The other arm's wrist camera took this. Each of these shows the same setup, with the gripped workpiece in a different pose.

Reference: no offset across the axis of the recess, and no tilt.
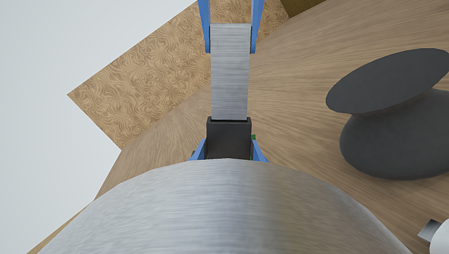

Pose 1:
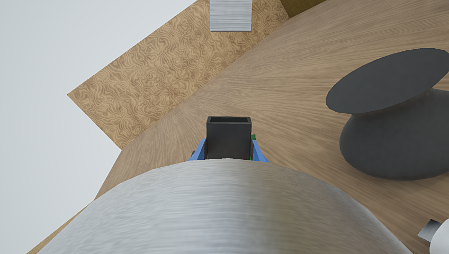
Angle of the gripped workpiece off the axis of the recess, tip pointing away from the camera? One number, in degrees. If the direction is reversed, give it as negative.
0.1
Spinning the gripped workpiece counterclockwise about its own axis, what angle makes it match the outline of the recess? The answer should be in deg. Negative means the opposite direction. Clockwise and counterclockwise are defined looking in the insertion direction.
0.0
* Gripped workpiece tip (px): [230, 32]
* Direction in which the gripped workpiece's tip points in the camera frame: [-0.01, 0.93, 0.37]
